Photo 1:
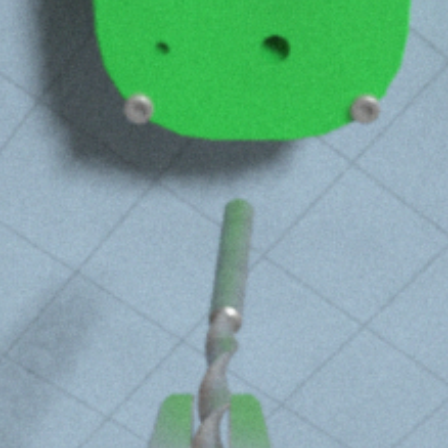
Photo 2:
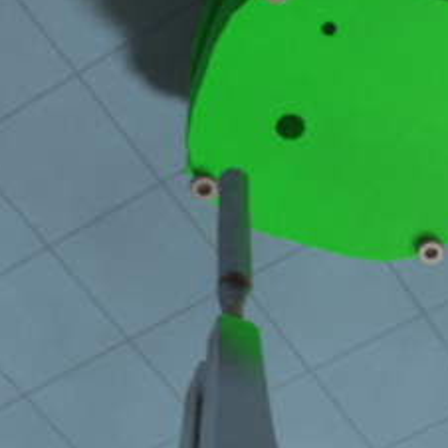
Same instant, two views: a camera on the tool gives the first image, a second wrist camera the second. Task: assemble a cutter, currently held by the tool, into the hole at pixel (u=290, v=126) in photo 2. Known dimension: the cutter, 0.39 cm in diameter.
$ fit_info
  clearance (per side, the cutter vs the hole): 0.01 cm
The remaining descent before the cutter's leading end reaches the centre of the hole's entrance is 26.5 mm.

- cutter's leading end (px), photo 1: (239, 210)
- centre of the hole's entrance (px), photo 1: (275, 49)
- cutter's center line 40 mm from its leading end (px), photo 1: (214, 403)
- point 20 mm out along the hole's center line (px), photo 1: (275, 117)
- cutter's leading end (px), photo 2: (233, 180)
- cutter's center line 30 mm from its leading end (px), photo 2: (235, 312)
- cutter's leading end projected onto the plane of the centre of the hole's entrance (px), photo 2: (234, 79)
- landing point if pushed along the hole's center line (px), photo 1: (242, 113)

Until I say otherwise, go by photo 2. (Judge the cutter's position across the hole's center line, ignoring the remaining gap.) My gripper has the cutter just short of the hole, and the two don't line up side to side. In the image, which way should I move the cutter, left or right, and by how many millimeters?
Right, 7.7 mm

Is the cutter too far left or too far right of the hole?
left

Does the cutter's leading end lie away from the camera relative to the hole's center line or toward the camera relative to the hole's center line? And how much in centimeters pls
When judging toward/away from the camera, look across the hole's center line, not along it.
toward, 0.75 cm

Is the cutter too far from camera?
No

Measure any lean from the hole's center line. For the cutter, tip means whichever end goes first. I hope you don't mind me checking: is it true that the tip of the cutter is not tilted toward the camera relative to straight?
Yes

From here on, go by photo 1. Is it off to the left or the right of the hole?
left
